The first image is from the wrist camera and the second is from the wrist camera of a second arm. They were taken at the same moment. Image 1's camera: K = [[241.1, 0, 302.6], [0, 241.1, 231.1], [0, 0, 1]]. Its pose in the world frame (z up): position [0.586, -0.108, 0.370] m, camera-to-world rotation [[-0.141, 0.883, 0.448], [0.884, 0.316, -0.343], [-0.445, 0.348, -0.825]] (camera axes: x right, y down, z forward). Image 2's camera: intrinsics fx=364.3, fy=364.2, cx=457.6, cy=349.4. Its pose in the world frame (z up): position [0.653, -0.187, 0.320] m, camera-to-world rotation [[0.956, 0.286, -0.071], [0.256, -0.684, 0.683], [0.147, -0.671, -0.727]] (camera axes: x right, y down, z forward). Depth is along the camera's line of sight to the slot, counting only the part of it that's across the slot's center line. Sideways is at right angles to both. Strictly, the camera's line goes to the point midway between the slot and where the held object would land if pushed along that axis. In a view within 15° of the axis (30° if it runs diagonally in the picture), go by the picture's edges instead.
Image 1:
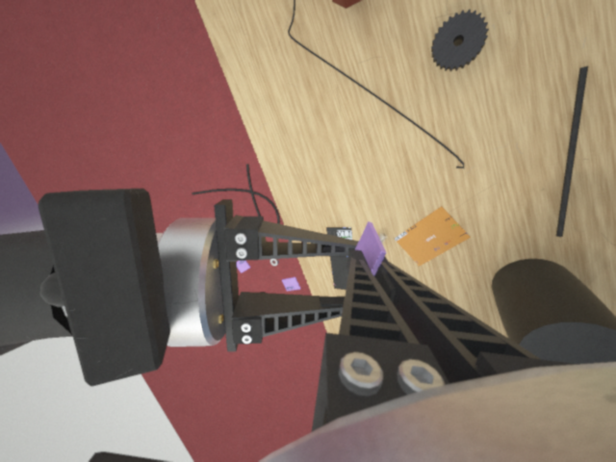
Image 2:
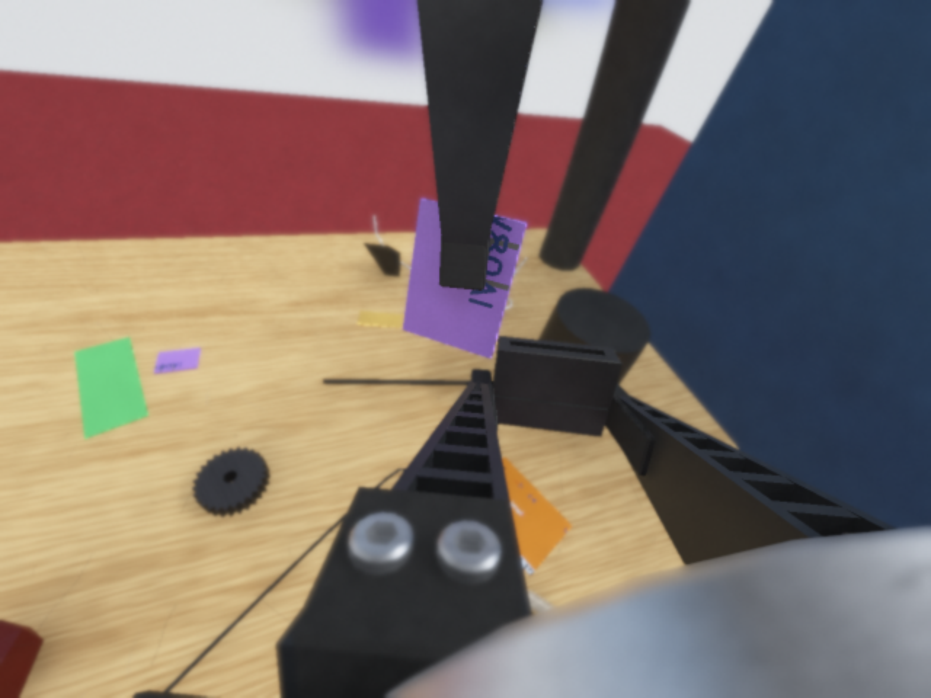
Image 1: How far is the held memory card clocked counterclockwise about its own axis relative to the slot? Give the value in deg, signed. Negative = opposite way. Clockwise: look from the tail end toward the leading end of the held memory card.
-12.5
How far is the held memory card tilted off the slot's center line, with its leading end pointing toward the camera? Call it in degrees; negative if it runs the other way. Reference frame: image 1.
6.1
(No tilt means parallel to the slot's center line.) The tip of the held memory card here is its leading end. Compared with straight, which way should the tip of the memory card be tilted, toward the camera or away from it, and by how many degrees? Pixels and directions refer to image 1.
Away from the camera, 6.1°
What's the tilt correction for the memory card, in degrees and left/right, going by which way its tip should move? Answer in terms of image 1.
3.6° left
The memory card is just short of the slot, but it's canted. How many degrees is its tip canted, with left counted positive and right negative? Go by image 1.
-3.6°
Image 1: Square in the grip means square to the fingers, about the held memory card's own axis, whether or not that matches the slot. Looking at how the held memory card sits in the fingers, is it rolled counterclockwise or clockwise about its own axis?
Clockwise
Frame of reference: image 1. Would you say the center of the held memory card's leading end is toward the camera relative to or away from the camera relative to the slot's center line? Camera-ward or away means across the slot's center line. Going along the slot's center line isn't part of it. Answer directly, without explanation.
Toward
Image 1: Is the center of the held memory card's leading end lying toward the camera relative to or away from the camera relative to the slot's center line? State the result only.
Toward
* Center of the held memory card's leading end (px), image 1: (360, 241)
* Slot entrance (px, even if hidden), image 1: (367, 290)
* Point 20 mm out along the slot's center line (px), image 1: (374, 312)
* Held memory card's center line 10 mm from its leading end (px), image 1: (363, 251)
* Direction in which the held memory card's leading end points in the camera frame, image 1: [0.08, -0.40, 0.91]
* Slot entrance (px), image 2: (556, 347)
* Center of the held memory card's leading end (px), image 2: (446, 342)
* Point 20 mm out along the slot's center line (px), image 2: (571, 273)
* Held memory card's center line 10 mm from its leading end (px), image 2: (453, 305)
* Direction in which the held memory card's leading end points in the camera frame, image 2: [-0.19, 0.89, 0.42]
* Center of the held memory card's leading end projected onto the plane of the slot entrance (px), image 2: (446, 348)
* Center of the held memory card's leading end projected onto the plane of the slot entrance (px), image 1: (360, 240)
